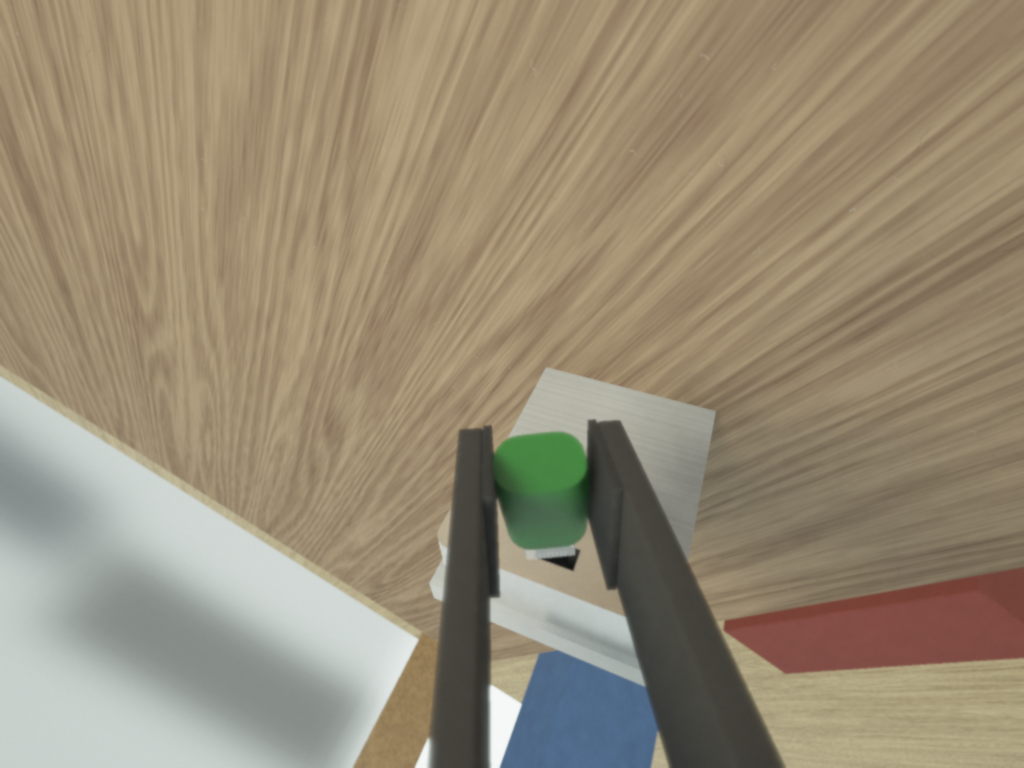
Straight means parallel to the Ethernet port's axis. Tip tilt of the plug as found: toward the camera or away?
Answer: As found, the tip is tilted 10° away from the camera.

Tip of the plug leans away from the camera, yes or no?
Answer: Yes

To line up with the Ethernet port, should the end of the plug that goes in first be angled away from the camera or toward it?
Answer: toward

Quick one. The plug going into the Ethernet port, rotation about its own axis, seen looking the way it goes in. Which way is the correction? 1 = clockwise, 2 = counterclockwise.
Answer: 1

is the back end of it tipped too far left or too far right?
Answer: left

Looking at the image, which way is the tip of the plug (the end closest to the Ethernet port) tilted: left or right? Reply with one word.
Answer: right

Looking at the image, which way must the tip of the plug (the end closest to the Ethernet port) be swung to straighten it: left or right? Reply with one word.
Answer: left

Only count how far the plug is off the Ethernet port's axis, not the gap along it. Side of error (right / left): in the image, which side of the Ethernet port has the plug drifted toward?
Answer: Left

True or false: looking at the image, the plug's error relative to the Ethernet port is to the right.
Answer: False

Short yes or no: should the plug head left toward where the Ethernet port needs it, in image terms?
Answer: No

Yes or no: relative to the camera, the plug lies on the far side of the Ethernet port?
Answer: No
